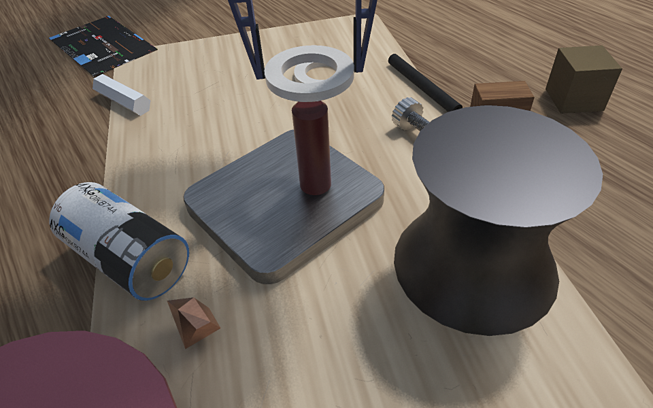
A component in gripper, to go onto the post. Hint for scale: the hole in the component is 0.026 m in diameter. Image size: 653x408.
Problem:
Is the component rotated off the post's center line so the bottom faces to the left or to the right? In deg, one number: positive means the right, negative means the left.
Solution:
0.0
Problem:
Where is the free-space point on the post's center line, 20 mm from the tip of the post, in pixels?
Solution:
x=306, y=66
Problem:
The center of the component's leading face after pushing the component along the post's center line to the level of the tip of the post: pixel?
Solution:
x=310, y=88
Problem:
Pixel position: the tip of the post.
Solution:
x=309, y=105
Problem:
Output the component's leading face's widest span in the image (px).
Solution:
88 px
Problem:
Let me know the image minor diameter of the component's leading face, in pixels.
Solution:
48 px
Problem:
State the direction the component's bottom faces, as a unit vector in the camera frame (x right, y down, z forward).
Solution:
[0.04, 0.69, 0.72]
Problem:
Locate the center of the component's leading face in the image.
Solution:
x=309, y=76
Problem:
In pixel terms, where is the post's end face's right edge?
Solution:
x=323, y=104
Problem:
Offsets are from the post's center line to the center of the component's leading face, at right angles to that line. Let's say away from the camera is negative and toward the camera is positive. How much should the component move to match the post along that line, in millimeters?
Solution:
+14.3 mm
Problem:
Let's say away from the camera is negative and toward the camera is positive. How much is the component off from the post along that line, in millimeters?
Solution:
-14.3 mm
